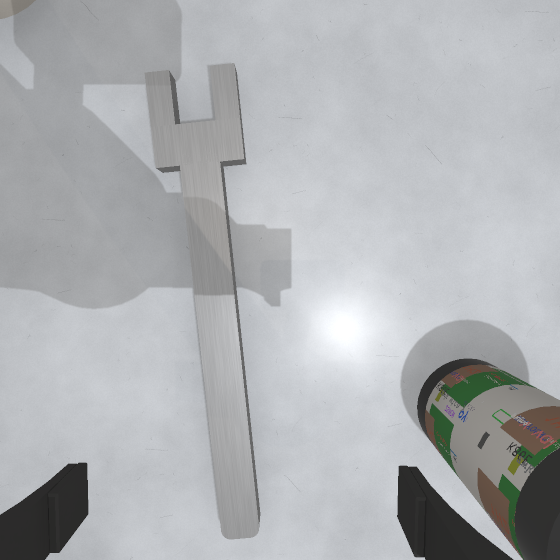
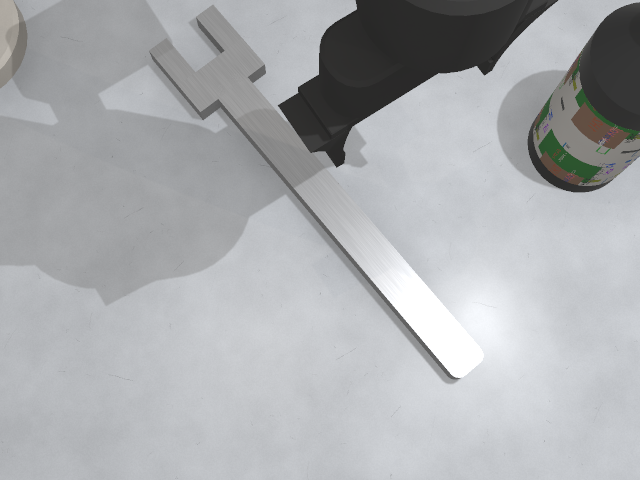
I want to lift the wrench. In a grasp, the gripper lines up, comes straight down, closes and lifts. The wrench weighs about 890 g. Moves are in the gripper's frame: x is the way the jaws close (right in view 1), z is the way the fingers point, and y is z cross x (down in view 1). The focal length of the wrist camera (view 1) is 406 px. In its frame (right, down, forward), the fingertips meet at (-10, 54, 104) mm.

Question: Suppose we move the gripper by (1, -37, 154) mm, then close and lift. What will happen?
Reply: A finger hits the wrench on the way in.

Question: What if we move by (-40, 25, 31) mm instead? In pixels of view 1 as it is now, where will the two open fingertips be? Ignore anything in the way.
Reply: (17, 506) and (251, 508)

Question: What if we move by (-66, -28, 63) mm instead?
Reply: (0, 330) and (193, 332)

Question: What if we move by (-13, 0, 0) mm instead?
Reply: (38, 487) and (346, 490)

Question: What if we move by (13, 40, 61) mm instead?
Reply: (193, 496) and (385, 498)

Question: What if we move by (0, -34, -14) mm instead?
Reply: (54, 374) and (419, 377)

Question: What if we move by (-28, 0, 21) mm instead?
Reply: (31, 447) and (286, 449)

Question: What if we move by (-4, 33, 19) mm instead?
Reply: (109, 555) and (365, 558)
